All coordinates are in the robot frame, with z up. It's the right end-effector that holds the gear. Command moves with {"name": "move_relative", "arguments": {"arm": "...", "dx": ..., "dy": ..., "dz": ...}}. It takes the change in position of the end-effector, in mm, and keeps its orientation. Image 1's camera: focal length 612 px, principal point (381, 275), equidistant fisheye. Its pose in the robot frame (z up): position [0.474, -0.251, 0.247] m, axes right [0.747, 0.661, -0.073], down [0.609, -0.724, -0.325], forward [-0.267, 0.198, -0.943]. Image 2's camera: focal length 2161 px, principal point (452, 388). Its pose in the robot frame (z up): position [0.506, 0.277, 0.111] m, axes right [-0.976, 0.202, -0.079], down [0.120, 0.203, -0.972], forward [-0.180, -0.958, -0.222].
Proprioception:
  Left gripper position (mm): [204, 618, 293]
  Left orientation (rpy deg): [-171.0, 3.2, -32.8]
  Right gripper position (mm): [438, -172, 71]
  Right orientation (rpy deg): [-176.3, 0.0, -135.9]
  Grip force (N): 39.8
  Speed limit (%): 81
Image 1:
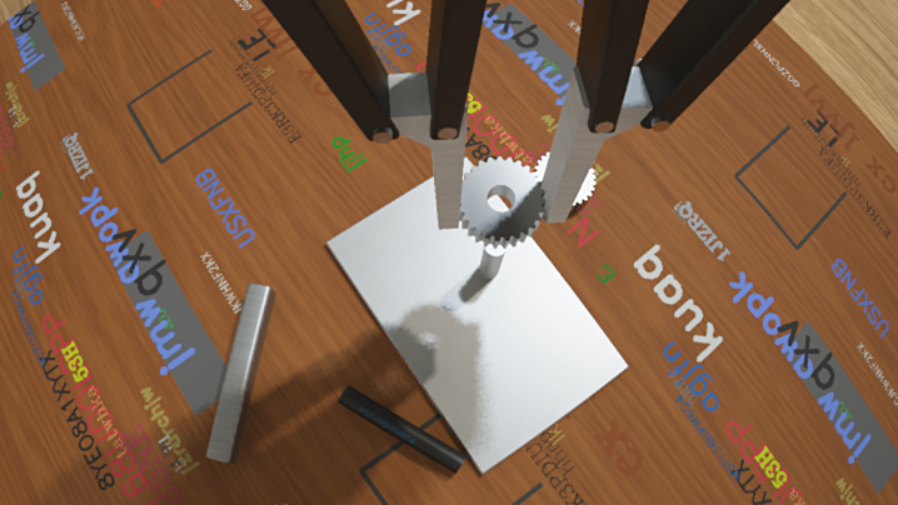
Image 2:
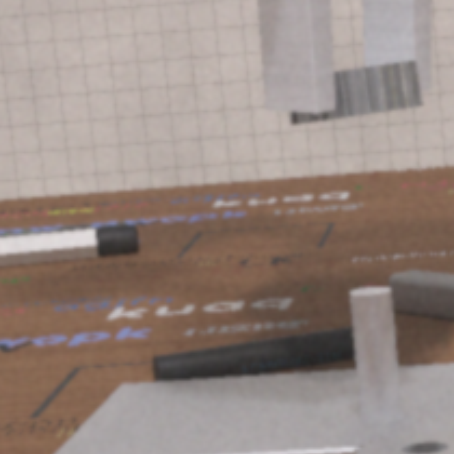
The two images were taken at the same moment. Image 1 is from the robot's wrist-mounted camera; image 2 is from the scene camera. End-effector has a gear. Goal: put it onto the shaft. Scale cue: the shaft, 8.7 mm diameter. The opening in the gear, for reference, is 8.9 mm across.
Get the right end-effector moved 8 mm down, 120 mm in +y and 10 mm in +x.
{"name": "move_relative", "arguments": {"arm": "right", "dx": 10, "dy": 120, "dz": -8}}
